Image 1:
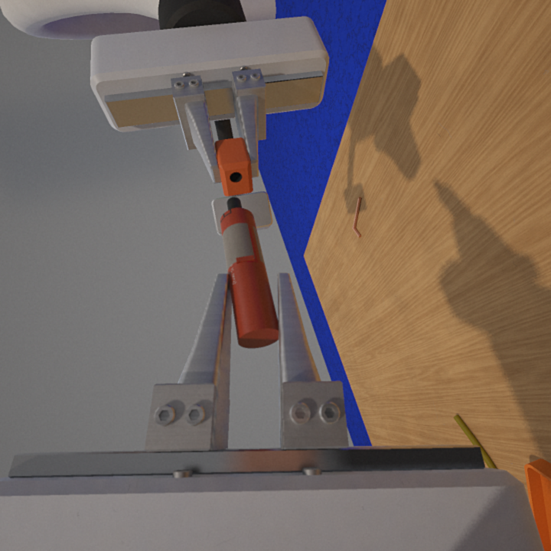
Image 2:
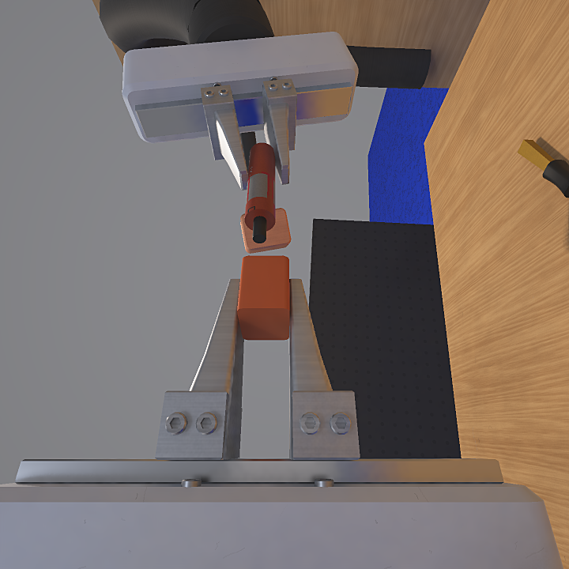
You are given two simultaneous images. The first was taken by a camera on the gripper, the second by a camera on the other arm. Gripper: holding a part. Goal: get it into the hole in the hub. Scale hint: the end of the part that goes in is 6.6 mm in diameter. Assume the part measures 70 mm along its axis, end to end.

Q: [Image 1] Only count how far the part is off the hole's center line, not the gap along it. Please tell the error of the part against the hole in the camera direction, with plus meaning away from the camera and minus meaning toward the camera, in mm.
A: -9.3 mm
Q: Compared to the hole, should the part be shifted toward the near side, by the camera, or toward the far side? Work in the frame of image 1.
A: Toward the far side, 9.3 mm.
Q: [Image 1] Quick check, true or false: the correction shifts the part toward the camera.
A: False
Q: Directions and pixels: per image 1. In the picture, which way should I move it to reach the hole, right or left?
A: right
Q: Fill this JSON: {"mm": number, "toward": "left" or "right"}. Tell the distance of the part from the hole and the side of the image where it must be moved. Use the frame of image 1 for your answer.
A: {"mm": 3.8, "toward": "right"}
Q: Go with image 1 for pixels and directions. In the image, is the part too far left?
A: Yes
